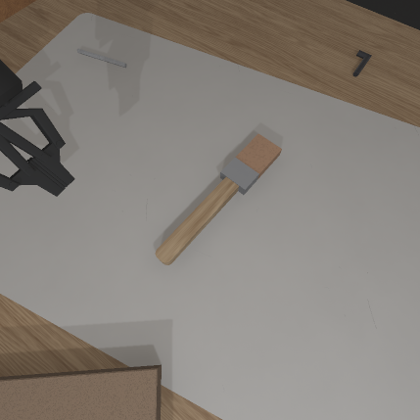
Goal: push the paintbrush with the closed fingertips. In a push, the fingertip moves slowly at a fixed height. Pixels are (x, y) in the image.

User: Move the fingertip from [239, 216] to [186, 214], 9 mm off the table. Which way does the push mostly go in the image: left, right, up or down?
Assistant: left

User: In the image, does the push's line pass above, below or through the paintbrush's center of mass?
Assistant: Below it

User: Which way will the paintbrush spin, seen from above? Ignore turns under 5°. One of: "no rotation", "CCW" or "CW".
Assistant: CW
